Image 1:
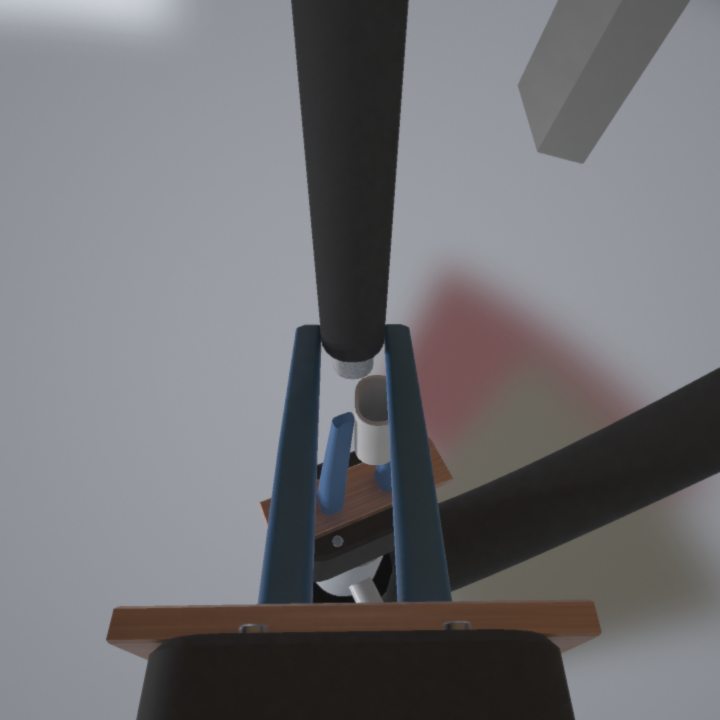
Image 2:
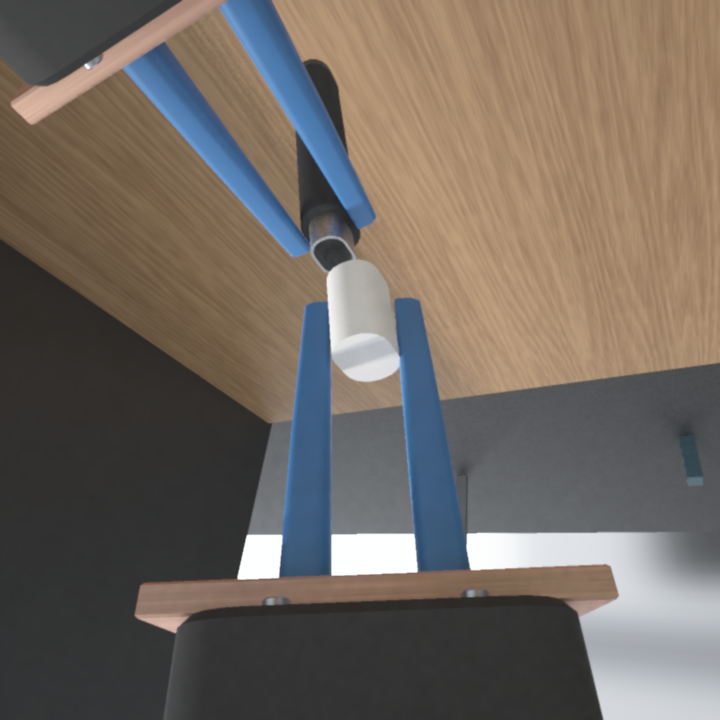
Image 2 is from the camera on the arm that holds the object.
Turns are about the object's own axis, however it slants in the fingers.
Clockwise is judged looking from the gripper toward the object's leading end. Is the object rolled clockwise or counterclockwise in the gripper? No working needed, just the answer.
Counterclockwise
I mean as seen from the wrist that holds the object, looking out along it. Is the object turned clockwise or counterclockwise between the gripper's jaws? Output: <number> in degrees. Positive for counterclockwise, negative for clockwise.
+24
